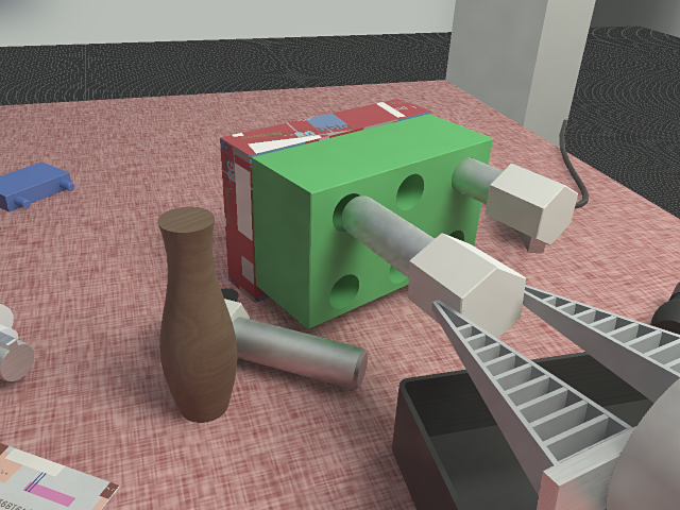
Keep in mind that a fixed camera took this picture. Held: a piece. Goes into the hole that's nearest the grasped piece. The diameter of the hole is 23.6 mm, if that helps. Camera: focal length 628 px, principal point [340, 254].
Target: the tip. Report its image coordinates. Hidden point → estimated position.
[357, 214]
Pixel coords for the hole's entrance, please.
[348, 212]
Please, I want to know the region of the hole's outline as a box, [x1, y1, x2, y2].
[332, 193, 364, 231]
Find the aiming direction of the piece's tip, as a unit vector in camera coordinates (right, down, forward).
[-0.46, -0.39, 0.79]
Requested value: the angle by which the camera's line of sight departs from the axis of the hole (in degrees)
48 deg
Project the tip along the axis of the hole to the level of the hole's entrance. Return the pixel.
[353, 211]
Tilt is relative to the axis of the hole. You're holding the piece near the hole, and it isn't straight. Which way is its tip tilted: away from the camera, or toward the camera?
away
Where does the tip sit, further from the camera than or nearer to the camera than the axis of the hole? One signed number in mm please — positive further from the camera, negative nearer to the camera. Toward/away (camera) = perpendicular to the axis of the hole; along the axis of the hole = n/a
2.5
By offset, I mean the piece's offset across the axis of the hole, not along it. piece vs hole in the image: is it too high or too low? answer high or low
high
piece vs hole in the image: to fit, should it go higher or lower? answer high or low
low
